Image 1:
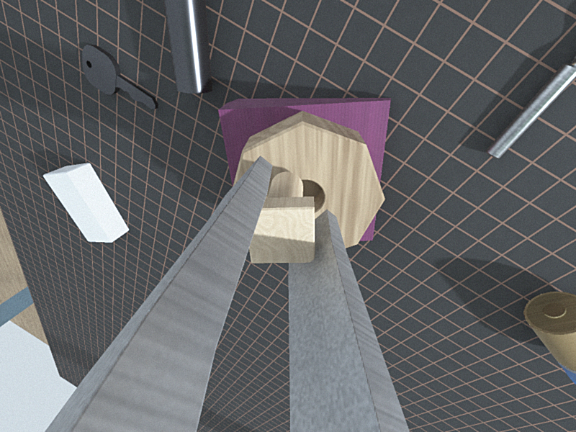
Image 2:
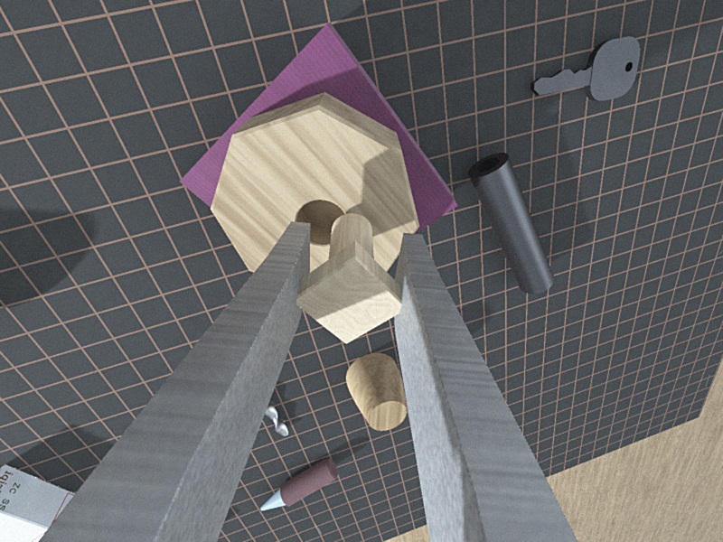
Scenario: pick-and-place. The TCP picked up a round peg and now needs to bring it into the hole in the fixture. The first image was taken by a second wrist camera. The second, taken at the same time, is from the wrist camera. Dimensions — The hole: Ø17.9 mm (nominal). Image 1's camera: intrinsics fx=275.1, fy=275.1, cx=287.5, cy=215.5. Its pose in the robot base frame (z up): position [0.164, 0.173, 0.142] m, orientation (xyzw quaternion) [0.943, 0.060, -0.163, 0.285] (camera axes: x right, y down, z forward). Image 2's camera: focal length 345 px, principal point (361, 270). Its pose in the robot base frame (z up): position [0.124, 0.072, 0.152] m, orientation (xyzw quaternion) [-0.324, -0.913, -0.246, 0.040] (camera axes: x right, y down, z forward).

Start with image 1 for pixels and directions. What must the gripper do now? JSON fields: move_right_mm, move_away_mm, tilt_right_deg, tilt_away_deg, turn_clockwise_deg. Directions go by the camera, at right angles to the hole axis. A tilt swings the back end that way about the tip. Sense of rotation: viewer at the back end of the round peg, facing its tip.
{"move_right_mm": 8.1, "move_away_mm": 6.9, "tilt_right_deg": 0, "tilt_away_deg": 0, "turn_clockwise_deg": 0}
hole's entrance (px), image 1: (304, 197)
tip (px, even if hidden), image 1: (287, 185)
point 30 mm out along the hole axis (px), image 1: (305, 237)
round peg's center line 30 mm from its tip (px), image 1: (282, 223)
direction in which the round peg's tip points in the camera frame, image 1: [0.05, -0.53, 0.85]
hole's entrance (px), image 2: (321, 223)
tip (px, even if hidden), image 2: (352, 229)
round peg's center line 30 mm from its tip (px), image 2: (350, 284)
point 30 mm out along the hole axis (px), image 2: (312, 277)
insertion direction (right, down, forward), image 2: [0.00, -0.60, 0.80]
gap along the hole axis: 1.9 mm
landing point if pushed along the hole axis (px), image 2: (352, 226)
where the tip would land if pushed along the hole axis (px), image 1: (287, 183)
